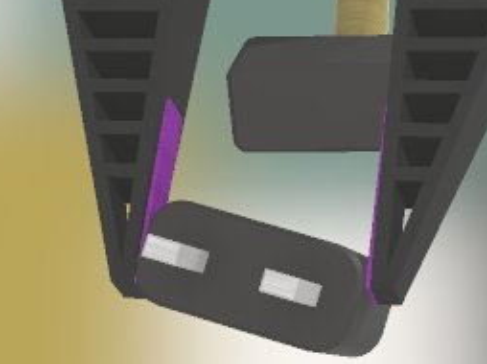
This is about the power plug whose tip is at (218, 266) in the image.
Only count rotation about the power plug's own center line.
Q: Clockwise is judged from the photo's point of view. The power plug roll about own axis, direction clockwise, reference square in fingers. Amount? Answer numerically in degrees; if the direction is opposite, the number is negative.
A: 15
